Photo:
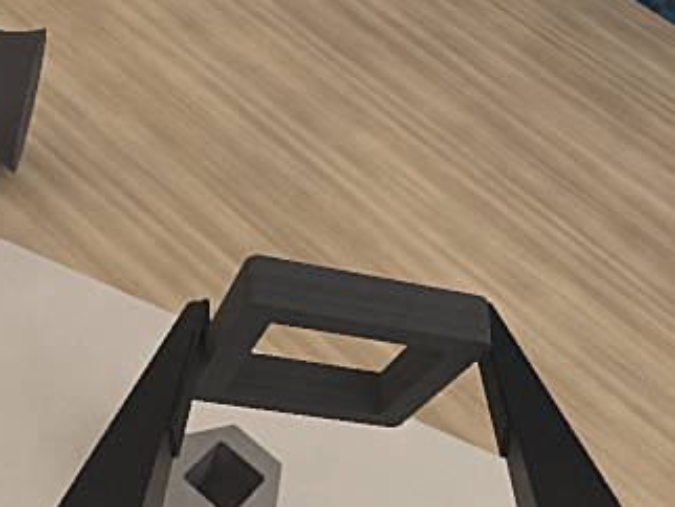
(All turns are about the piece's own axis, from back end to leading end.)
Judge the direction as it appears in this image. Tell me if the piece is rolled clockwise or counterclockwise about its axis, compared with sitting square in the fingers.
clockwise
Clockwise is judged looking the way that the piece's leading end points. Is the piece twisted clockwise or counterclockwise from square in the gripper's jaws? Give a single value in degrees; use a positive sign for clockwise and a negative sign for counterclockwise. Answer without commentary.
19.7
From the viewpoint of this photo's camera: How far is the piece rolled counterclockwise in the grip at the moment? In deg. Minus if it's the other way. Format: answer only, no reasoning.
-19.7
